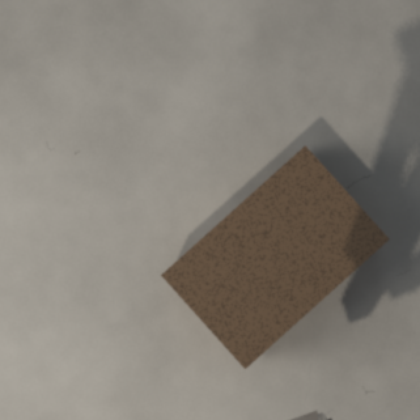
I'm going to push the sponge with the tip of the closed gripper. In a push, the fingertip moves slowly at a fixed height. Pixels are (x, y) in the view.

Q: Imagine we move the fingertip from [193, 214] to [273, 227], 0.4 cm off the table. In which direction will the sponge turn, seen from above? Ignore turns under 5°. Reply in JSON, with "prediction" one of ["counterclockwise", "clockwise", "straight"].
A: {"prediction": "clockwise"}

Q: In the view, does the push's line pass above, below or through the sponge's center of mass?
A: Above it

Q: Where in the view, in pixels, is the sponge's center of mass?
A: [275, 255]

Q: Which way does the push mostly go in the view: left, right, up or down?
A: right
